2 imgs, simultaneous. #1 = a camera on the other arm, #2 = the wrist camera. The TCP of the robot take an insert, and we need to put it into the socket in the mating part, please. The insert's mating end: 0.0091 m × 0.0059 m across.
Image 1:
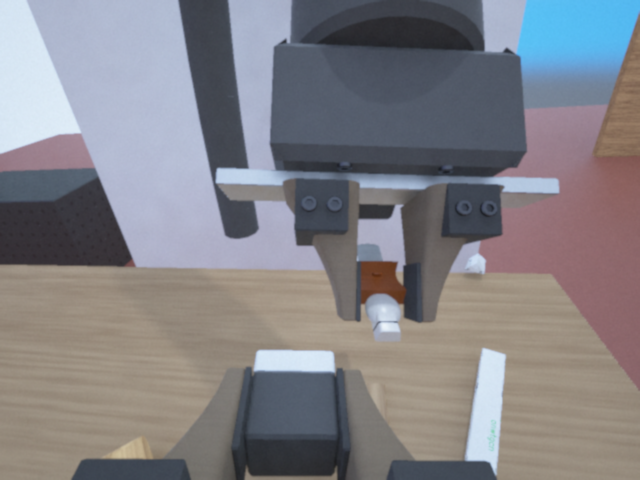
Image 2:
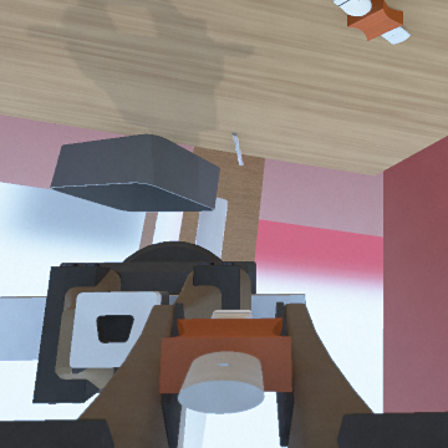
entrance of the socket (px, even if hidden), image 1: [294, 372]
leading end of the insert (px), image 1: [389, 336]
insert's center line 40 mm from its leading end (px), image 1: [370, 259]
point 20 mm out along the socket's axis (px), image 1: [296, 322]
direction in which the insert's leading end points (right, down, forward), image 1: [0.03, 0.61, -0.79]
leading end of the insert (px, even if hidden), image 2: [232, 322]
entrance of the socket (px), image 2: [114, 328]
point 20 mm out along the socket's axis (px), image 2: [90, 337]
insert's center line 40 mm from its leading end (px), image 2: [224, 375]
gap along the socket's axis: 16.6 mm
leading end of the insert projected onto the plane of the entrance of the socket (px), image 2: [232, 317]
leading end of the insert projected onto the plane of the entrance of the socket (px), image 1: [400, 378]

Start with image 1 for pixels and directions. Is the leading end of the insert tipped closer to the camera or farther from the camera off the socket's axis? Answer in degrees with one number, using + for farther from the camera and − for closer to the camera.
6

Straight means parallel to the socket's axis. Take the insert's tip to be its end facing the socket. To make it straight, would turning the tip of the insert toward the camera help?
Yes

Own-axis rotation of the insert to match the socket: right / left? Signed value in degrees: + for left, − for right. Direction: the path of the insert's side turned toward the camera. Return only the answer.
0

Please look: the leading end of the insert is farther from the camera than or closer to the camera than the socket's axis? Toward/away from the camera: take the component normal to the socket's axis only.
farther

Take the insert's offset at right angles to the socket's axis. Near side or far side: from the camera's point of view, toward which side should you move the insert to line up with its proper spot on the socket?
Near side
